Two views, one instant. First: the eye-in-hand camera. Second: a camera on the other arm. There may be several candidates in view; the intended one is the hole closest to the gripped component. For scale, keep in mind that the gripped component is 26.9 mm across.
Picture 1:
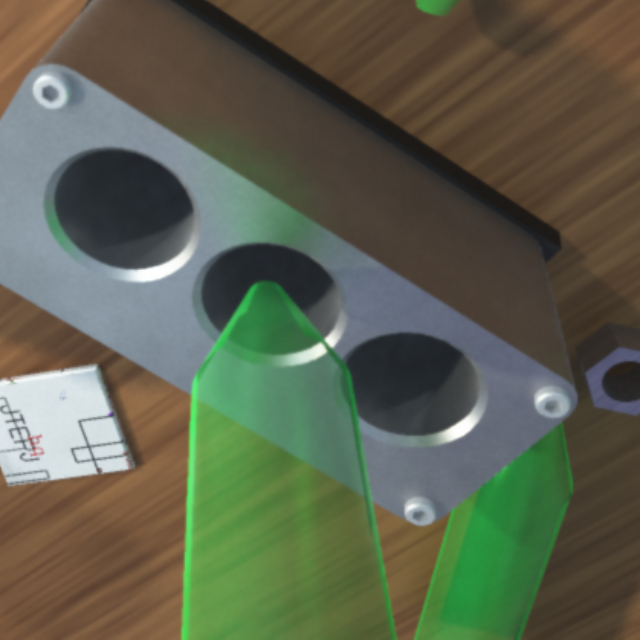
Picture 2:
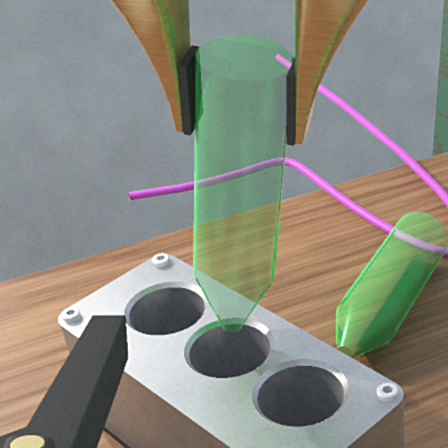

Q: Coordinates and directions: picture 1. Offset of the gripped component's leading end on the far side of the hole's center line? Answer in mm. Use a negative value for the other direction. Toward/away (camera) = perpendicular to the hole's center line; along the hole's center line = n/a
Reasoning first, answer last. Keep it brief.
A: Picture 1: tip at (265, 294), hole at (269, 306)
Picture 2: tip at (231, 325), hole at (228, 346)
Let g be the gap along the axis, d the offset away from picture 1's camera, and s the offset to the right in picture 1
s ≈ -1.1 mm
In picture 1 it looks -2.0 mm out along the axis: 0.67 g + 0.75 d = -2.0
In picture 2 it looks 7.1 mm out along the axis: 0.76 g - 0.56 d - 0.32 s = 7.1
Solving: g = 4.2 mm, d = -6.4 mm
Final answer: -6.4
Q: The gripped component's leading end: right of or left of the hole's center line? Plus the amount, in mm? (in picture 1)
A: left, 1.1 mm
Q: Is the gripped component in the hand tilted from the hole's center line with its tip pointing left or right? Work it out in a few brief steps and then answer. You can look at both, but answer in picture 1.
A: Tip at (265, 294)
50 mm back along its center line: (281, 536)
If it were straight, that would be at (218, 531)
The difference has a component of 63.2 px right
At about 7.12 px/mm, that's 63.2 / 7.12 = 8.9 mm
Its back end leans asin(8.9 / 50) = 10° that way, so its tip points left
Final answer: left
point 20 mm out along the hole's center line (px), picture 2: (220, 301)
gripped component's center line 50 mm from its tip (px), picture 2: (237, 208)
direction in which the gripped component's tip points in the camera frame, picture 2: [-0.07, 0.74, 0.67]
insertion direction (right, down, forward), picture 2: [0.10, 0.77, 0.64]
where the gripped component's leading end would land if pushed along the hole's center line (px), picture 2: (233, 334)
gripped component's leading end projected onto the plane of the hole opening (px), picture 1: (268, 280)
